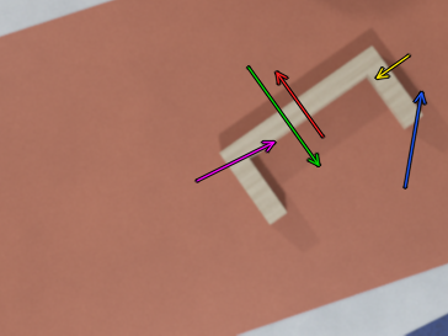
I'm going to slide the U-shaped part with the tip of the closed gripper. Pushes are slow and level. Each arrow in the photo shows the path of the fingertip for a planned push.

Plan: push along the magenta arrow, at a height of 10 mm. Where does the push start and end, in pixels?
From (196, 180) to (273, 142)

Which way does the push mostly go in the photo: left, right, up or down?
right

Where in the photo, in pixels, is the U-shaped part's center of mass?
(312, 123)

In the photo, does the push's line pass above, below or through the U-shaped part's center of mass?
Through it

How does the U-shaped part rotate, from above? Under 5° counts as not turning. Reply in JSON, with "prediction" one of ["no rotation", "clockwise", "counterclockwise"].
{"prediction": "no rotation"}
